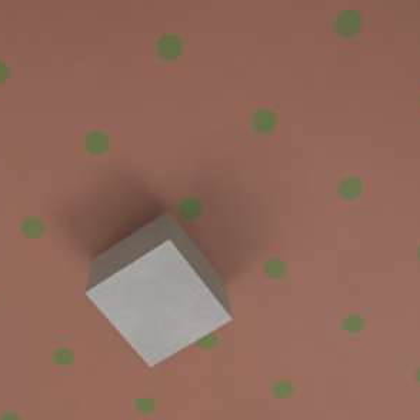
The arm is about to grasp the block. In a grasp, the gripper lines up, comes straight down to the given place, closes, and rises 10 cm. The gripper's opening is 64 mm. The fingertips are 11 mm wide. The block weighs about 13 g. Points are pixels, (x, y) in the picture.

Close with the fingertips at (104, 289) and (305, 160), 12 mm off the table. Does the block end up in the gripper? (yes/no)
no
